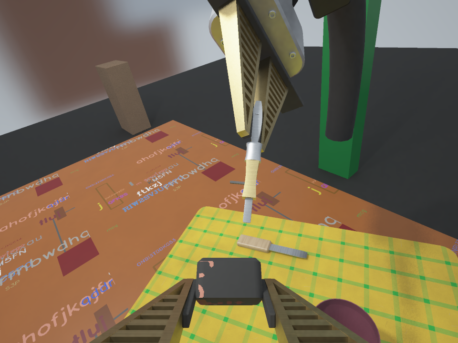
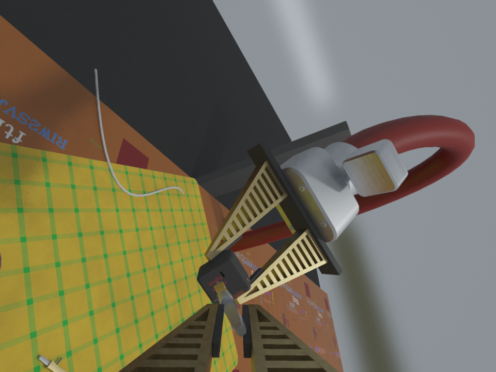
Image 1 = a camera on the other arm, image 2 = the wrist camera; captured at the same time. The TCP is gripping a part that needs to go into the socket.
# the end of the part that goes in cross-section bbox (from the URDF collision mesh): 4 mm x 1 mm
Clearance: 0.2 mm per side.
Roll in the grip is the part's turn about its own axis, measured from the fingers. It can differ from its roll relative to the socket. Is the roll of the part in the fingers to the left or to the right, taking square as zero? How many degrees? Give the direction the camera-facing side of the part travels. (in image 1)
Can't tell exactly from this view: probably between 20° right and 58° right. I'd look again from closer, or from another side.

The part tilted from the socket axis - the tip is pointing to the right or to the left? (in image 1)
Left

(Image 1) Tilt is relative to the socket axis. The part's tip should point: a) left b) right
b

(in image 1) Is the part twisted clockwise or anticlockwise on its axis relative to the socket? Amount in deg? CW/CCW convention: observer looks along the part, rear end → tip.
Hard to tell from this view: somewhere between 13° clockwise and 25° anticlockwise. A closer look or another angle would help.

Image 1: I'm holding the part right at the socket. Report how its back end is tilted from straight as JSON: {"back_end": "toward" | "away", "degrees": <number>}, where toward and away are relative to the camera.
{"back_end": "toward", "degrees": 13}

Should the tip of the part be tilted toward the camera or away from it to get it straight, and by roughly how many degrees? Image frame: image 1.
Toward the camera, 13°

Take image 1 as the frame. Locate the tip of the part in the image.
[246, 222]

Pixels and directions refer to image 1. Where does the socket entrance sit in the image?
[241, 263]

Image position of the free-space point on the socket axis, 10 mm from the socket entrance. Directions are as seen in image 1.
[241, 241]

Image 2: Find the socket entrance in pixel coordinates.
[222, 274]

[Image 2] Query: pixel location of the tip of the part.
[218, 284]

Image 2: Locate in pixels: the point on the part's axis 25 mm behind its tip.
[223, 295]

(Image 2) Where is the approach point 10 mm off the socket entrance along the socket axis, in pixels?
[222, 281]

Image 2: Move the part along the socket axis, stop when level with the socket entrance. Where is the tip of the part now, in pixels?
[219, 270]

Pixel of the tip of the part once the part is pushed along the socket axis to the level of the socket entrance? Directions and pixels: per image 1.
[248, 263]

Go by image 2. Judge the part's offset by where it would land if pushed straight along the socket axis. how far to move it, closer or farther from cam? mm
farther, 2.4 mm
